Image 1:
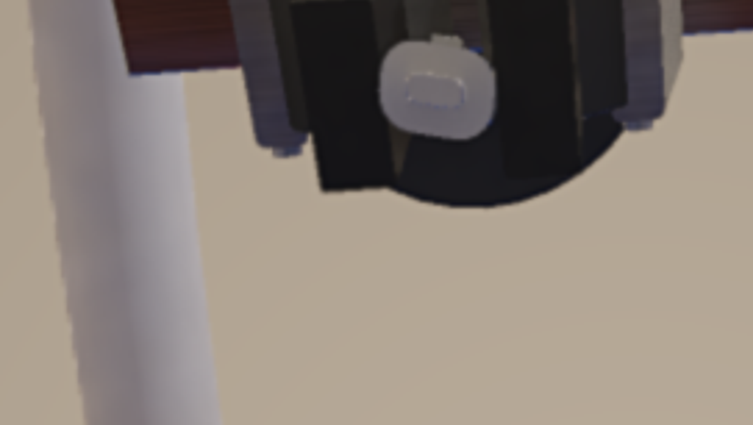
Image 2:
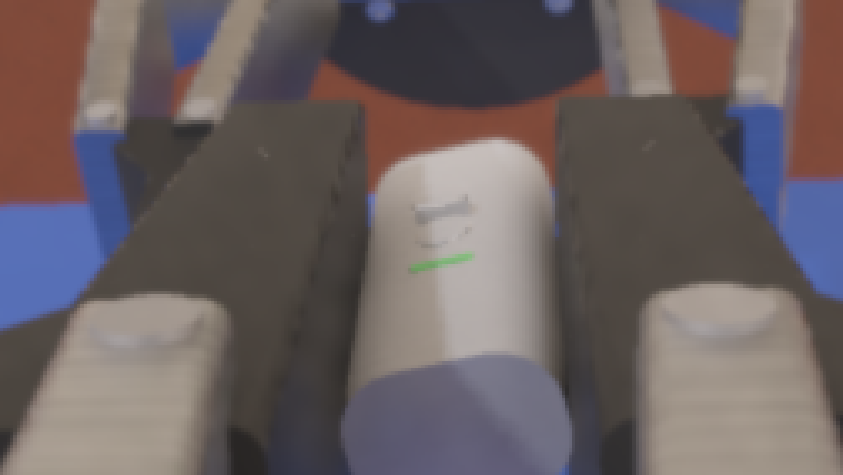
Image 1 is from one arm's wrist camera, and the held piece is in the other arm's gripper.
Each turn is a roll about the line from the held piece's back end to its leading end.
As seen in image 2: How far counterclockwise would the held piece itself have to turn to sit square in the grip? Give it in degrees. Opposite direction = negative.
-12.5
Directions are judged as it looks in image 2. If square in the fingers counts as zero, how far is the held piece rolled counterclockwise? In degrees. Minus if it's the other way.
12.5
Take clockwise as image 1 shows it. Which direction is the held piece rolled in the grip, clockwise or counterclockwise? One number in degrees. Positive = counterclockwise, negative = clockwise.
-12.5
